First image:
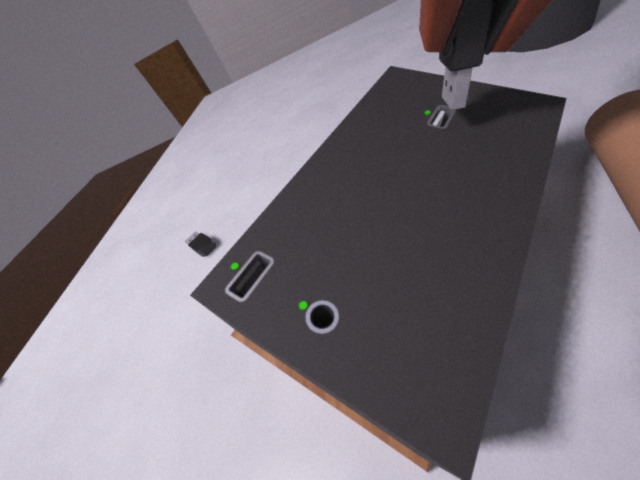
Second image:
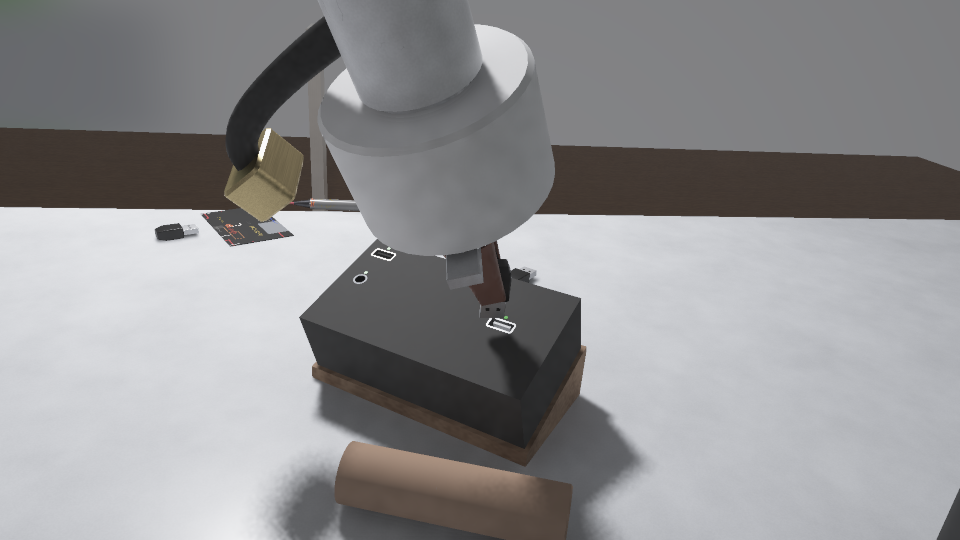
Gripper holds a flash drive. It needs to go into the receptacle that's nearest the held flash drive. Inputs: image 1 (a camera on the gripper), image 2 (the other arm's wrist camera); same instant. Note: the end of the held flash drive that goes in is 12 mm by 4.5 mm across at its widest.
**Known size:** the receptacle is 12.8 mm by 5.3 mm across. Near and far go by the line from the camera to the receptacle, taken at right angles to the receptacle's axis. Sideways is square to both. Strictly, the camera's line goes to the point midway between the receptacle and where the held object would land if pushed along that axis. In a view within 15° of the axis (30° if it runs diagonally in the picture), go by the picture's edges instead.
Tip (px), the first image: [453, 102]
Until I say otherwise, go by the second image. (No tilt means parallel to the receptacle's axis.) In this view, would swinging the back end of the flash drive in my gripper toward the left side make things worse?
No
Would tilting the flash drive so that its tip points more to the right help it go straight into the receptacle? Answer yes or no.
yes
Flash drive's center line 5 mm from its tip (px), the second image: [492, 307]
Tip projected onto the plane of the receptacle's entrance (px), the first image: [446, 122]
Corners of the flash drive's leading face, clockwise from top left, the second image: [479, 312], [503, 313], [504, 319], [479, 318]
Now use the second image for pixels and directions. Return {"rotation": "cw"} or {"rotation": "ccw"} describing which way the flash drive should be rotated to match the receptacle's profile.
{"rotation": "cw"}
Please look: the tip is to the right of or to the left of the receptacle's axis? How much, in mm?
4 mm left
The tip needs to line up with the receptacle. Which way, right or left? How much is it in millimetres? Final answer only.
4 mm right
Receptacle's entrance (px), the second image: [501, 325]
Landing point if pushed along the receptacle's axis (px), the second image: [492, 326]
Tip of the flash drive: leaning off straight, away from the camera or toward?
Toward
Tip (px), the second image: [491, 315]
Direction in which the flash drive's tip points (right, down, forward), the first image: [0.19, 0.67, 0.72]
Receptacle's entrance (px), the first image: [441, 116]
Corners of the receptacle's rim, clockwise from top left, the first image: [440, 106], [454, 109], [443, 127], [429, 124]
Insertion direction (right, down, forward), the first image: [0.09, 0.54, 0.84]
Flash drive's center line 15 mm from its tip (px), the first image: [460, 51]
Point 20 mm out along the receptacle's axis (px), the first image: [459, 58]
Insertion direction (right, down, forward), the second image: [0.10, 0.75, 0.66]
